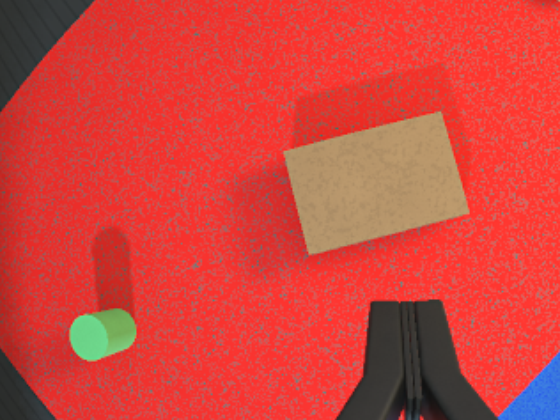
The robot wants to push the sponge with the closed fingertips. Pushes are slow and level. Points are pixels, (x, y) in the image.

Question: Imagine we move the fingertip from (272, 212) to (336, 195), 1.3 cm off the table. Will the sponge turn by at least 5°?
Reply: No
